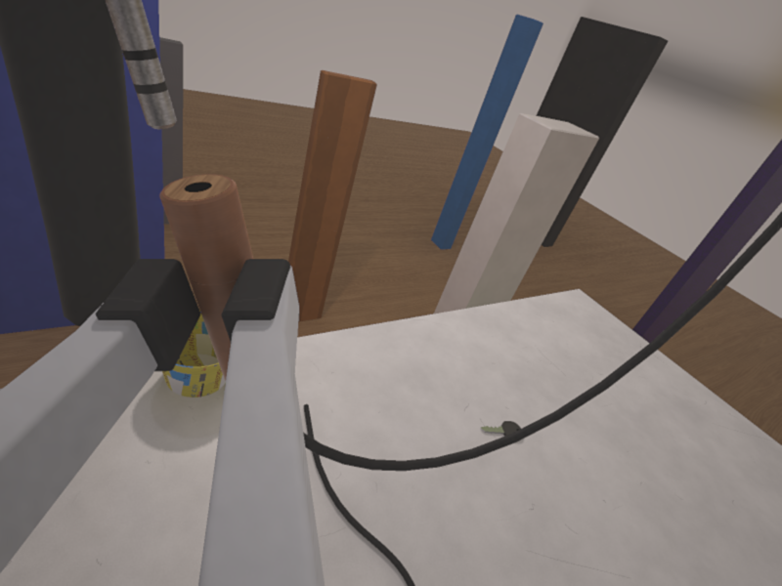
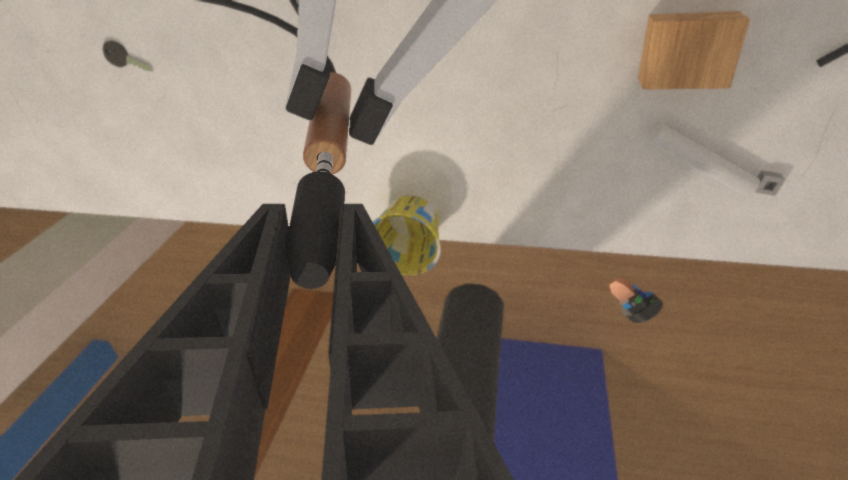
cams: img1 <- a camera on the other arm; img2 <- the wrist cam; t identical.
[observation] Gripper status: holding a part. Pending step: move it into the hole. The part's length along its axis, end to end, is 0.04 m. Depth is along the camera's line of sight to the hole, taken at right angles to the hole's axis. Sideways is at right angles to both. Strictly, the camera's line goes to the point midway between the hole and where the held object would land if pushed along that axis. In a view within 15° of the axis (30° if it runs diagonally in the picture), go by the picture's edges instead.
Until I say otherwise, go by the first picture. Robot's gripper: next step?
Shift the part 2.1 mm right and 7.8 mm to the far side. Then slide it straight in.
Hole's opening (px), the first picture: (198, 187)
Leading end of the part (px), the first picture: (163, 126)
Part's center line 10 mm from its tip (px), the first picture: (134, 35)
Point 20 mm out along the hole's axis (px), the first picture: (155, 42)
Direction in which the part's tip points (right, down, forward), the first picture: [0.00, 0.79, 0.61]
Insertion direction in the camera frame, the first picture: [0.00, 0.79, 0.61]
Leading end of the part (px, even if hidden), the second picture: (325, 156)
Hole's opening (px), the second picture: (324, 158)
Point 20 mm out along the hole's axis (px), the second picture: (318, 204)
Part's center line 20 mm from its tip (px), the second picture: (318, 208)
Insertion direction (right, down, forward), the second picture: [-0.07, -0.67, 0.74]
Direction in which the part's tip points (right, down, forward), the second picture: [-0.07, -0.67, 0.74]
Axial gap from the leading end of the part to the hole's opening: 11.7 mm
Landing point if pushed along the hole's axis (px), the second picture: (329, 132)
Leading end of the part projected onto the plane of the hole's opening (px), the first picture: (189, 209)
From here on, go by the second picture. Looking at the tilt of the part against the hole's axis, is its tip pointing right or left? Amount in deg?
0°
